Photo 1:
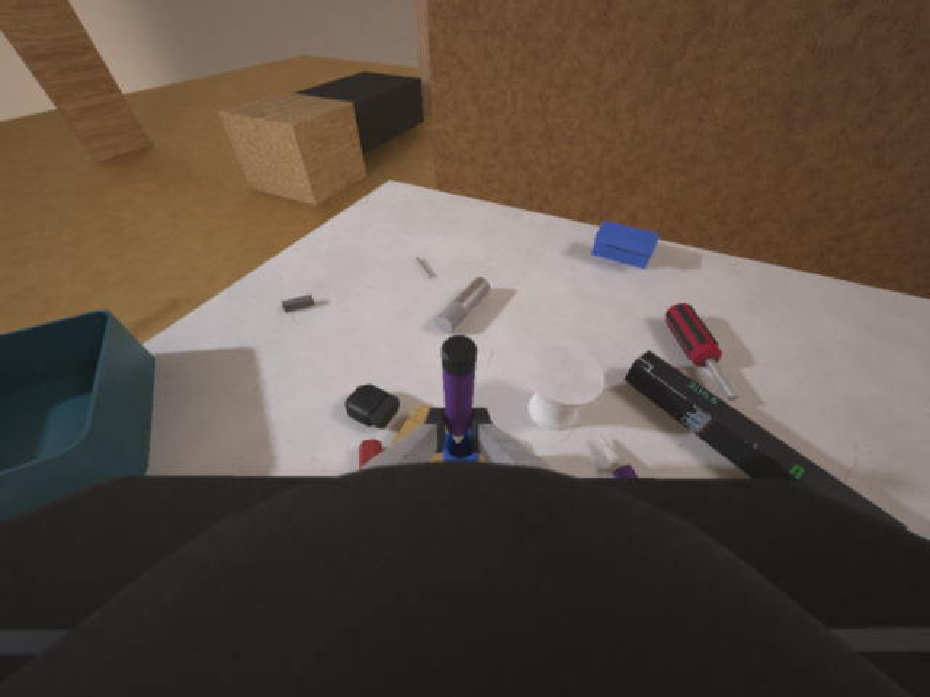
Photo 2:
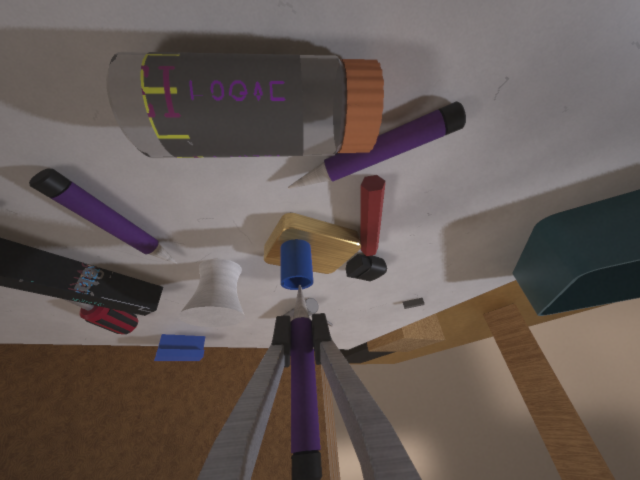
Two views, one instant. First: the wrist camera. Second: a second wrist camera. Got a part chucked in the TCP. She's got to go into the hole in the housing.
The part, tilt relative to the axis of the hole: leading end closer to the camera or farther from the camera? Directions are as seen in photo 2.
farther

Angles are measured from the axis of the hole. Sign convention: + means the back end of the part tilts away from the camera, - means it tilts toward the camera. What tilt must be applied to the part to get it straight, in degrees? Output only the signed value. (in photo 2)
+8
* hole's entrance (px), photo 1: (461, 443)
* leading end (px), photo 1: (458, 442)
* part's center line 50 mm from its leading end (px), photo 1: (458, 401)
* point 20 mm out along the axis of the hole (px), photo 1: (461, 424)
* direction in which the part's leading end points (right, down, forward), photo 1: [-0.02, 0.57, 0.82]
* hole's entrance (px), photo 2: (297, 283)
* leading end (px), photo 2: (299, 285)
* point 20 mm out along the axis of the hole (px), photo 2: (298, 313)
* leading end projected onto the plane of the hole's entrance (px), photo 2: (299, 283)
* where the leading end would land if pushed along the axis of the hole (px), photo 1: (458, 443)

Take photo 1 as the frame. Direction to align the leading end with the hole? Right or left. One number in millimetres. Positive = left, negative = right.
-1.7

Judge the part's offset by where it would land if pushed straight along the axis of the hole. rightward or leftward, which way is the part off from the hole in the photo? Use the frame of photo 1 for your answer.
leftward
